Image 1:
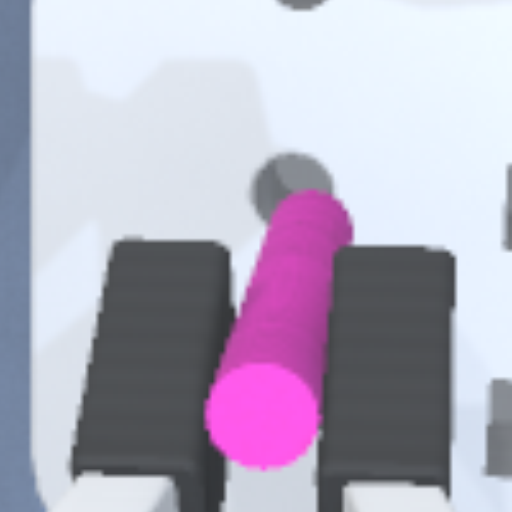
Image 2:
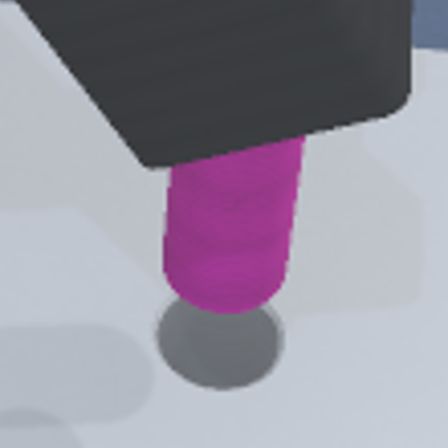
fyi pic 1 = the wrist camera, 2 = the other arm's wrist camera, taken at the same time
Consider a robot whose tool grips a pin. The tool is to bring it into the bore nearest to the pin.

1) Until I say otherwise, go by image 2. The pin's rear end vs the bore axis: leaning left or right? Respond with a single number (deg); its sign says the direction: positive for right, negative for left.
-2

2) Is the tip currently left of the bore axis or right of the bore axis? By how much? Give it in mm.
0 mm

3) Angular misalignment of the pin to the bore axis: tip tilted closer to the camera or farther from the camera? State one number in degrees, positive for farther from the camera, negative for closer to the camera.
2

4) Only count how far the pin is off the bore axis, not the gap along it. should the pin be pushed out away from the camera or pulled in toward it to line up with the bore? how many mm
pushed out away from the camera, 3 mm
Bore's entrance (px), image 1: (292, 195)
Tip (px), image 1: (311, 231)
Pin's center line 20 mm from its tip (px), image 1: (293, 297)
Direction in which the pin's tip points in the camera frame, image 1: [0.00, -0.32, 0.95]
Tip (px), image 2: (224, 262)
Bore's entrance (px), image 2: (218, 335)
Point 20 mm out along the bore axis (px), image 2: (255, 137)
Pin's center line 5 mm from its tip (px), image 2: (229, 213)
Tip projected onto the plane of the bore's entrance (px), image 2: (204, 372)
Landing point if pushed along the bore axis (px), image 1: (323, 204)
